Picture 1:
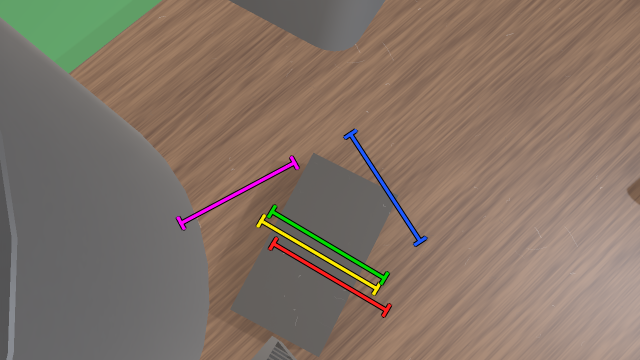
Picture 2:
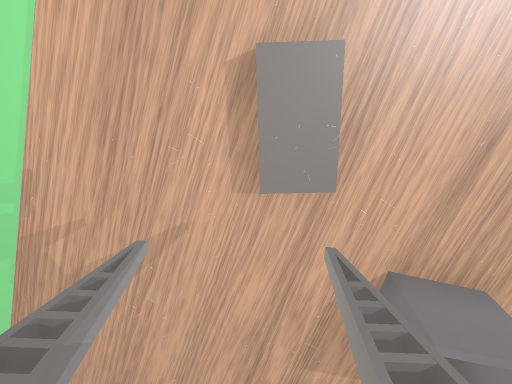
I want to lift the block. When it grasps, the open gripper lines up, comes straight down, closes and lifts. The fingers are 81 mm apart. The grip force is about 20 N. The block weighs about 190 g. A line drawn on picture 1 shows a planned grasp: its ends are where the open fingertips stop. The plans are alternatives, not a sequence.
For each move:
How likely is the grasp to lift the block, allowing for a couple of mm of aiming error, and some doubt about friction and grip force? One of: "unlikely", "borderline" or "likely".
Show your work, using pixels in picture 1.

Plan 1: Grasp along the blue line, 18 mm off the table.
Open fingertips: [350, 134] and [420, 241]
Way in: clear.
The fingers overlap it by 16 mm from their tips.
They meet a corner or a slope.
That's too steep for friction to hold.
Answer: unlikely

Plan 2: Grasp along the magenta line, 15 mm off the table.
Open fingertips: [181, 223] and [294, 162]
Way in: clear.
Between the pads: nothing. They close 9 mm to the side of it.
Answer: unlikely

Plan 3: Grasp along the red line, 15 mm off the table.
Open fingertips: [273, 243] and [386, 310]
Way in: a finger hits the block at [268, 245].
Answer: unlikely
